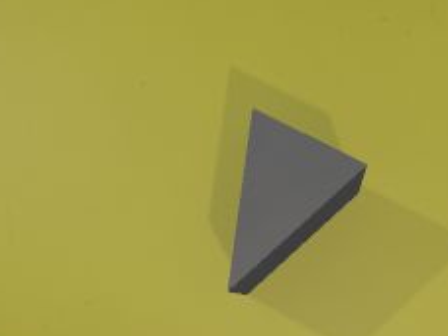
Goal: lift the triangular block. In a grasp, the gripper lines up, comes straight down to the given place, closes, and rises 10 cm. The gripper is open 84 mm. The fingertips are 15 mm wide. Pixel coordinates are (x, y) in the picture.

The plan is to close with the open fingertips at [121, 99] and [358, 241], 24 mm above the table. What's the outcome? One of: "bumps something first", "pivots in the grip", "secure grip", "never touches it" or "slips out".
secure grip
